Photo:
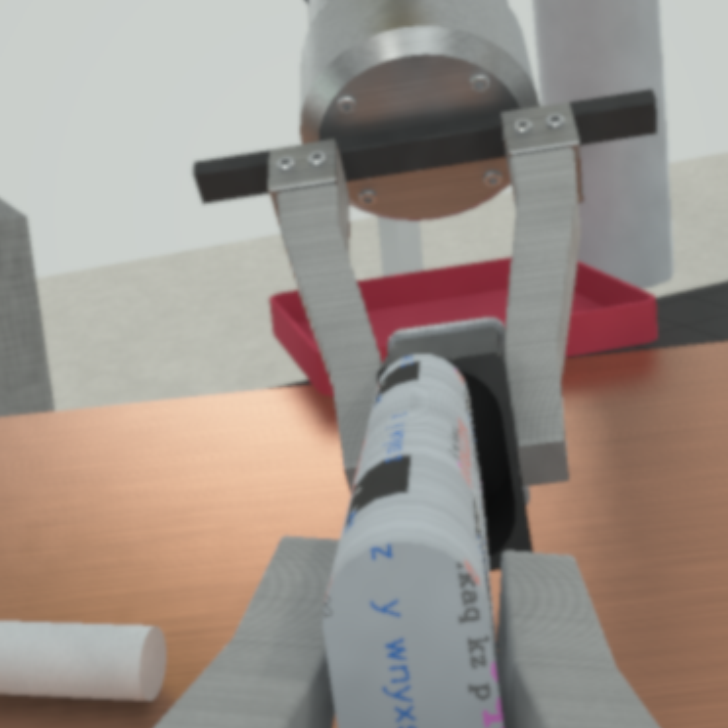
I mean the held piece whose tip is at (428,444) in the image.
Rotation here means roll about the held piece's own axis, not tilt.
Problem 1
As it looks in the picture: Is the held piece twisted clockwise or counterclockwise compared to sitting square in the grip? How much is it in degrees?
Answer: Counterclockwise, 11°
